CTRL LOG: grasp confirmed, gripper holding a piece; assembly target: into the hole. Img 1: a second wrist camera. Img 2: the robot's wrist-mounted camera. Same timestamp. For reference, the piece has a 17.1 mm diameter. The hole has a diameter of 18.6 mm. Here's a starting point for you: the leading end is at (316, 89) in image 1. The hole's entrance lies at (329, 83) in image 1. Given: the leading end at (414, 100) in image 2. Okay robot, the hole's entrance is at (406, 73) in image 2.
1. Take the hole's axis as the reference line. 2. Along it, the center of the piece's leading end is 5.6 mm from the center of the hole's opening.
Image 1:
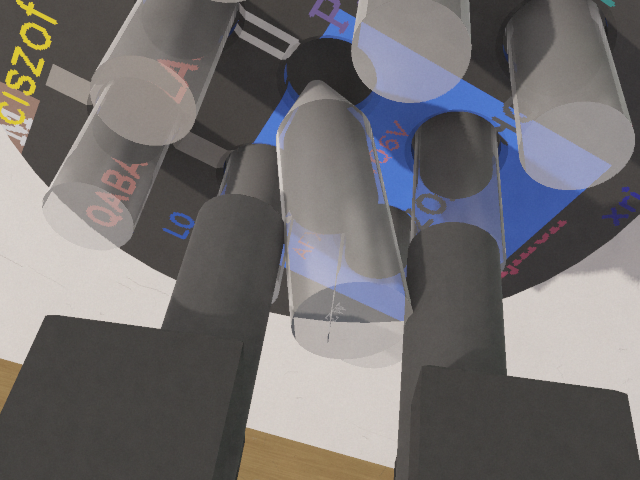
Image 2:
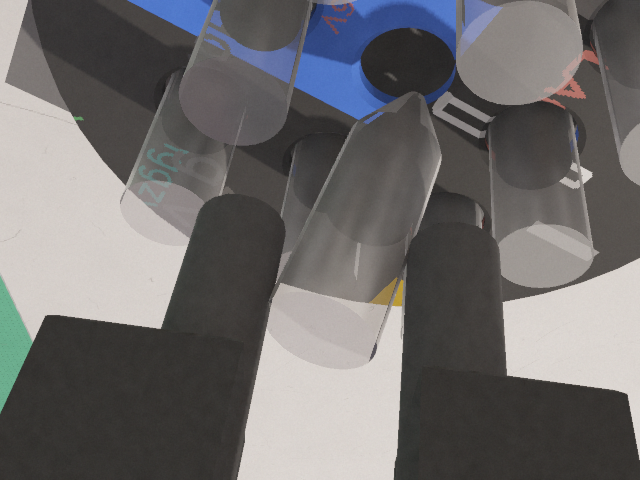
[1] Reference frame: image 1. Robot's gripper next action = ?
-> Tilt the piece's back end 11.8° to the left, pivoting on its leading end. Move the piece 2.2 mm to the right and 1.8 mm away from the viewer. Then slide it straight in.
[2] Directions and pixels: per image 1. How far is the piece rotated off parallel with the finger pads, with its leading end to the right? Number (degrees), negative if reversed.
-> -11.8
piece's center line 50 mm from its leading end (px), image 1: (346, 286)
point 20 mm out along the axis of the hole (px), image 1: (317, 145)
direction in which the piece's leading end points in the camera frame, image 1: [-0.09, -0.70, 0.70]
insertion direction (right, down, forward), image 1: [0.12, -0.69, 0.71]
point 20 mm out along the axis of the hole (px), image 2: (401, 141)
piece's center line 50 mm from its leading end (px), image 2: (333, 297)
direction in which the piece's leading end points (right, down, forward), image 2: [0.32, -0.69, 0.65]
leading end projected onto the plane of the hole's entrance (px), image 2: (415, 83)
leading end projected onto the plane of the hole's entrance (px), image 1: (319, 73)
